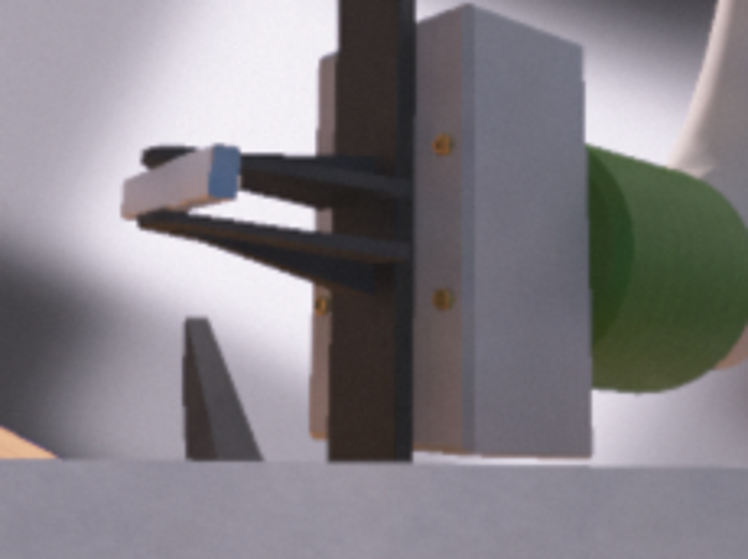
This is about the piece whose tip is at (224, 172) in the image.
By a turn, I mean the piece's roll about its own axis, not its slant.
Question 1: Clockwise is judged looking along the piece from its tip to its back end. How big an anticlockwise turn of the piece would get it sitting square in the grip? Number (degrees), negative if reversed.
0
